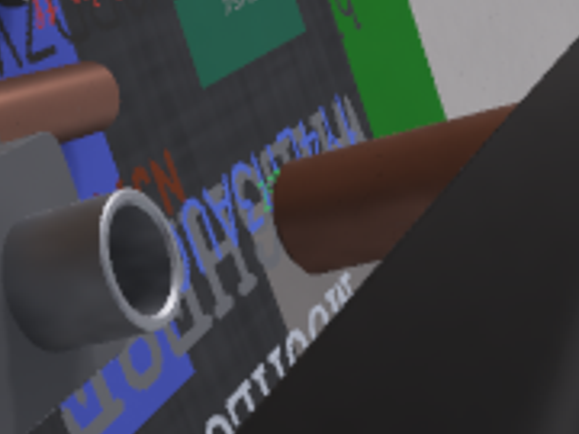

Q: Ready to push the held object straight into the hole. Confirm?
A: Yes. It's lined up and straight, so slide it straight in.
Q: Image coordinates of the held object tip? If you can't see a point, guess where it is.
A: [295, 219]
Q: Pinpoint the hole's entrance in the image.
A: [144, 259]
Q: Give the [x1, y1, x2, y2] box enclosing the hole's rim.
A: [111, 203, 175, 315]
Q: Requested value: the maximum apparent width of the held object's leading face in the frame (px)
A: 95 px
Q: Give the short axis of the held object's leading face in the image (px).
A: 42 px
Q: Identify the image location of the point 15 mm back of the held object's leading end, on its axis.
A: [399, 194]
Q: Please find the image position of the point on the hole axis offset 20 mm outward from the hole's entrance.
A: [268, 227]
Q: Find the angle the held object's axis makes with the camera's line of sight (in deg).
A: 64°
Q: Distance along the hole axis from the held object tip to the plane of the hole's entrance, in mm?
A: 24 mm
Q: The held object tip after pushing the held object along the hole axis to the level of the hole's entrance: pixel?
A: [144, 257]
